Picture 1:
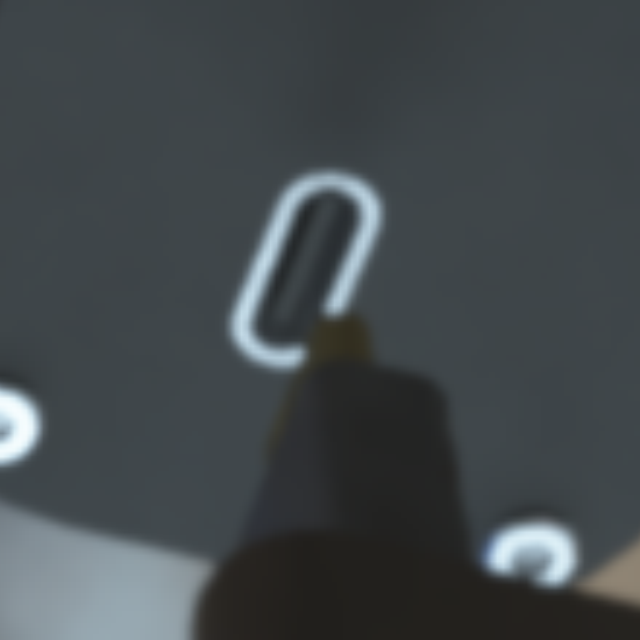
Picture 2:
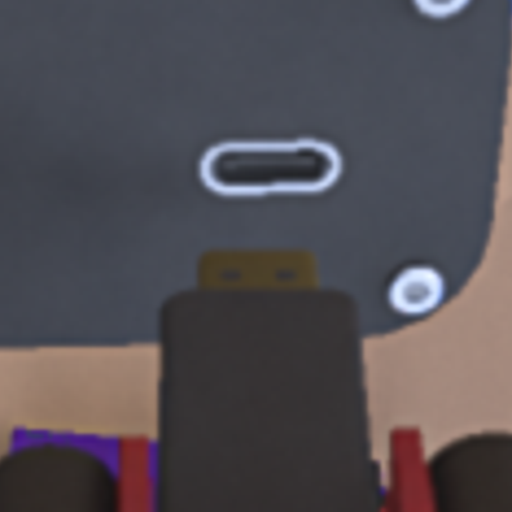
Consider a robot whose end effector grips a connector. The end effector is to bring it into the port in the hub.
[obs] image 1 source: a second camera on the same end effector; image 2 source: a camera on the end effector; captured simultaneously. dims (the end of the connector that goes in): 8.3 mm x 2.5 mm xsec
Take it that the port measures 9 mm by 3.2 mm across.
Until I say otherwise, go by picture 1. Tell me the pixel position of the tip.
[316, 389]
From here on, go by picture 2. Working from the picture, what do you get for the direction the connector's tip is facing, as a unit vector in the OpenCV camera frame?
[0.02, -0.69, 0.72]
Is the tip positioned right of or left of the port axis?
Left
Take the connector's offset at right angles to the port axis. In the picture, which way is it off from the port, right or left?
left
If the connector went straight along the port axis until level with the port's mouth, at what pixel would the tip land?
[249, 173]
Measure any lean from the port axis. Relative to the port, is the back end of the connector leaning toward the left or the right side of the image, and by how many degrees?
Toward the left side, 2.0 degrees
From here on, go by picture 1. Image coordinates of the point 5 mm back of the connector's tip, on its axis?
[326, 461]
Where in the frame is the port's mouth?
[305, 270]
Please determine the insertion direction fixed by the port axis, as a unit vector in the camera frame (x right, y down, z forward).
[-0.02, -0.70, 0.71]
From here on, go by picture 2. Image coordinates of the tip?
[257, 261]
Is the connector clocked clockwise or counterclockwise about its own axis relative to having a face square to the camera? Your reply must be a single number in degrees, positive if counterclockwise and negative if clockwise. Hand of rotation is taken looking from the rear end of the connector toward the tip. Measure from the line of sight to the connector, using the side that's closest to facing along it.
-2.4
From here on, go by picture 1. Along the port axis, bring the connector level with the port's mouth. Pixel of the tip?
[305, 239]
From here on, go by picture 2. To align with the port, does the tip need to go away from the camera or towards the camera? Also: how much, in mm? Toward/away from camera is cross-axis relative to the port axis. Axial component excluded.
0.4 mm towards
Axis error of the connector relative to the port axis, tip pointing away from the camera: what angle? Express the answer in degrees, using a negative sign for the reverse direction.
+1.4
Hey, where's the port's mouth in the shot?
[270, 167]
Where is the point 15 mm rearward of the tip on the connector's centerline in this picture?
[261, 396]
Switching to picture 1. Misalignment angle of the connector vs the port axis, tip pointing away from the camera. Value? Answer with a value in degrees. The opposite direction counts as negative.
+1.5
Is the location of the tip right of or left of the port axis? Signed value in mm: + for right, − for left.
+0.1
